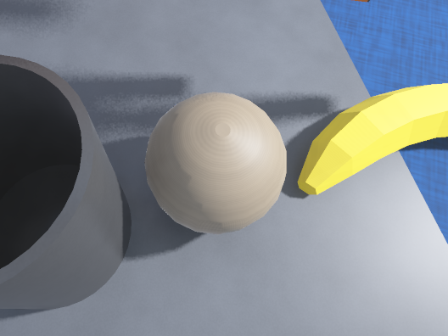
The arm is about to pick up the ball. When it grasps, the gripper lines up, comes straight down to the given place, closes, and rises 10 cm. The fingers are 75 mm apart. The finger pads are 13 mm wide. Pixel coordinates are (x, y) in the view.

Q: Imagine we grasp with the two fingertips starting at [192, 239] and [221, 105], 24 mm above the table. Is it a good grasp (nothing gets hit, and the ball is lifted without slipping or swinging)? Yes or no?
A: Yes
